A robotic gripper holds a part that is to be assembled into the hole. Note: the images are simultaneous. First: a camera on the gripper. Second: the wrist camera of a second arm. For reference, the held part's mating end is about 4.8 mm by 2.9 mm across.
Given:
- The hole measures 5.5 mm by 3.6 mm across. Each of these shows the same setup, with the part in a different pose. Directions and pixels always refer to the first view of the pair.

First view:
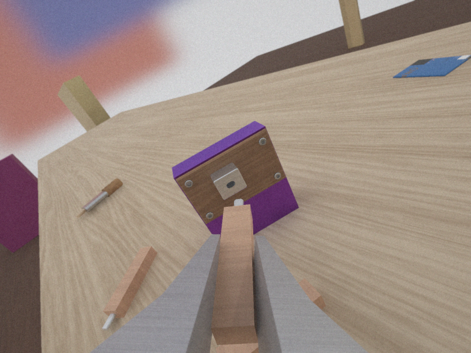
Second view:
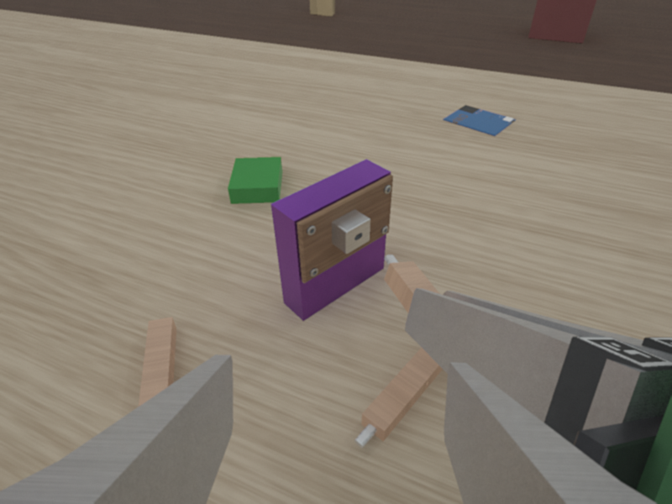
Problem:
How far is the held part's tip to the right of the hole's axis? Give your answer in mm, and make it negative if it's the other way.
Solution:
-1.6
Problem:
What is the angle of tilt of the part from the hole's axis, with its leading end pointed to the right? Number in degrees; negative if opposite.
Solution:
18

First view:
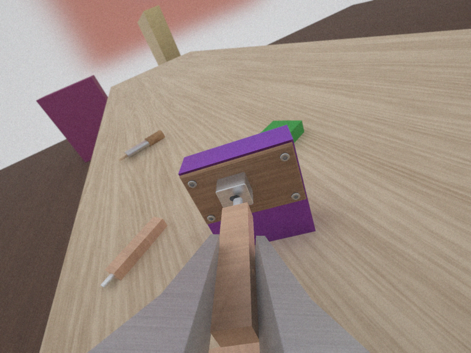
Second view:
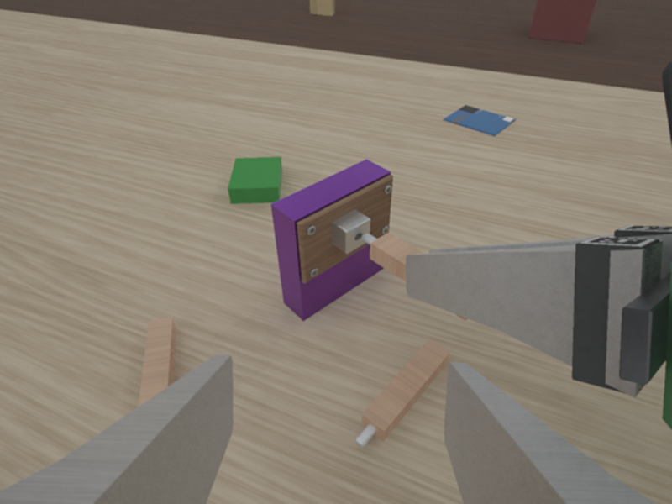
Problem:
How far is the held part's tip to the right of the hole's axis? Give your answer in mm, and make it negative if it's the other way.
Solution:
1.7
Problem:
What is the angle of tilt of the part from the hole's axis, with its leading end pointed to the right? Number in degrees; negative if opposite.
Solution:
1
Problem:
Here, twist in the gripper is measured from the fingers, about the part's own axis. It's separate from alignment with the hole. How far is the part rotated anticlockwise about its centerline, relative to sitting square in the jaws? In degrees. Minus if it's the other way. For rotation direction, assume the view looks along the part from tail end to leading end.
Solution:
19
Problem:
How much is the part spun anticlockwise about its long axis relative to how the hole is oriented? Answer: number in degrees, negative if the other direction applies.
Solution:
-2

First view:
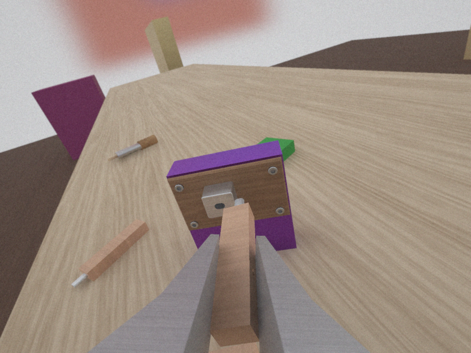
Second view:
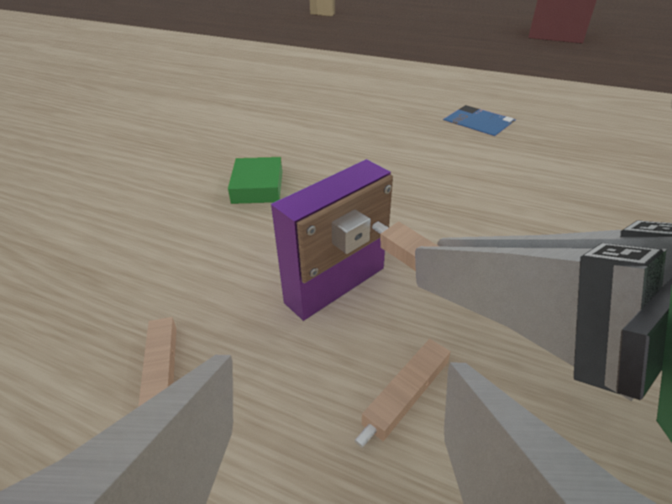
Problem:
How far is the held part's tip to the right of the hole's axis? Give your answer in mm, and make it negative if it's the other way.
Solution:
9.9
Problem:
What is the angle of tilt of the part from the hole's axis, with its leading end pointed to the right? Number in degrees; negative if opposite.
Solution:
0
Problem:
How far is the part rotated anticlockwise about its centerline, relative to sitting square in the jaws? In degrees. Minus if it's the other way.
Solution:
20
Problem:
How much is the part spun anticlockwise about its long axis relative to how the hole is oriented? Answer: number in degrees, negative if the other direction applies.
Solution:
6
